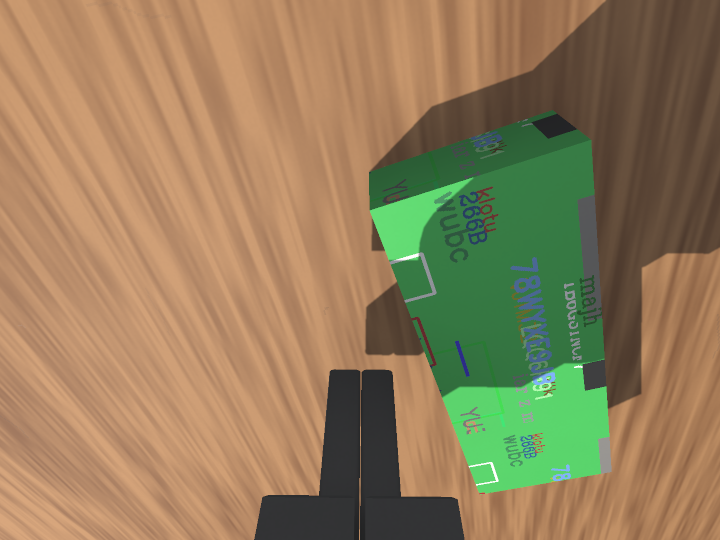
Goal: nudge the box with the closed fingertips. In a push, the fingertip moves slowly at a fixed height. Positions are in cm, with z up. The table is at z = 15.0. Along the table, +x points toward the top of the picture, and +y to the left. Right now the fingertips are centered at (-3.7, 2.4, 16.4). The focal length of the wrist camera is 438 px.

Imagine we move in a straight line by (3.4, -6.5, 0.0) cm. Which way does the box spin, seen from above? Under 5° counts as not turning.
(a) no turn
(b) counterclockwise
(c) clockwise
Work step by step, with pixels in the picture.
The push goes from (360, 390) to (612, 304).
In the picture, it goes mostly right.
The center of mass is at (508, 344). Projected to the push's height, it's at (511, 354).
The push's line passes above the center of mass.
Pushing right, above the center of mass, turns it clockwise.
Answer: c

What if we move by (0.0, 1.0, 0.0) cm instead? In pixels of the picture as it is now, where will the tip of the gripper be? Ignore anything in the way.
(328, 390)
